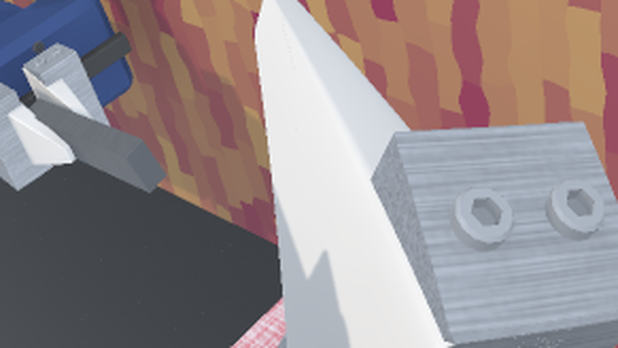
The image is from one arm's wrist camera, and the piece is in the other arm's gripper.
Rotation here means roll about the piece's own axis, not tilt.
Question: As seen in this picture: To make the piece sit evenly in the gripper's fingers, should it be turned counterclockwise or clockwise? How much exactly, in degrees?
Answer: Clockwise, 10 degrees
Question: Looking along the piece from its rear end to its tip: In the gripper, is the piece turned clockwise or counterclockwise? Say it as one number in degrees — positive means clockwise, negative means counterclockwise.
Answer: 10
